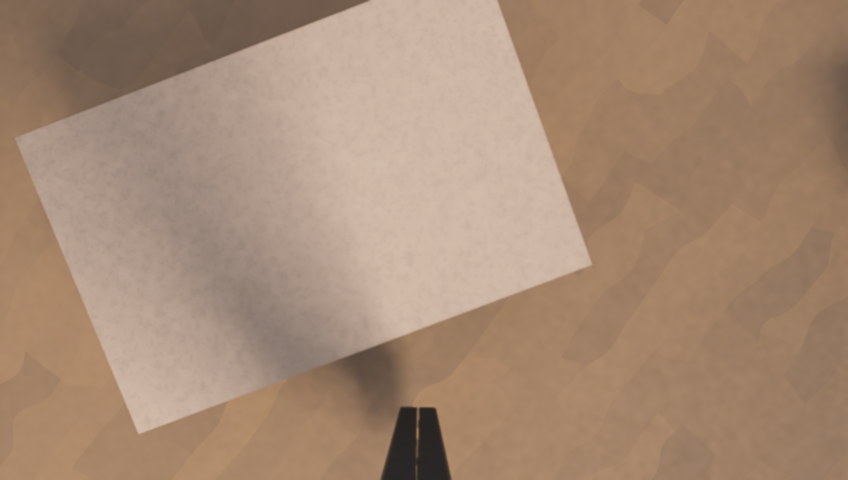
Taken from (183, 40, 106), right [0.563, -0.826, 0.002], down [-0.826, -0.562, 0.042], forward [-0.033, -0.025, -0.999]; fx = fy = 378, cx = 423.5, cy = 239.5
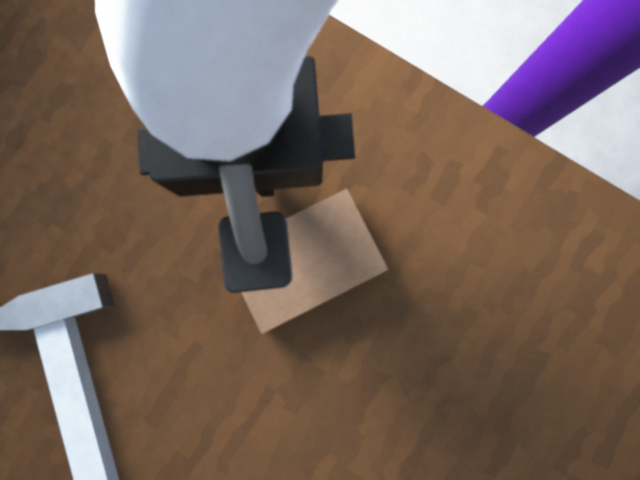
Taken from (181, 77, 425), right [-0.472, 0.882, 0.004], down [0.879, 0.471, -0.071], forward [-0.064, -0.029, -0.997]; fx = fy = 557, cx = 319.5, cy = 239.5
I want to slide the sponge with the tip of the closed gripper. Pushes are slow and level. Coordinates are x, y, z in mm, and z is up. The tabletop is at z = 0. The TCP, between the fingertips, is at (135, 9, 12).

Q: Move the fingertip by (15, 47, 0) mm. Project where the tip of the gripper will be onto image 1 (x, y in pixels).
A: (296, 295)

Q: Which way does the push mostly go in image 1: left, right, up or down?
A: up

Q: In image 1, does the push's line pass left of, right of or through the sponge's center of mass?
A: Left of it

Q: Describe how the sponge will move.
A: It slides, and turns clockwise by about 20° (seen from above).
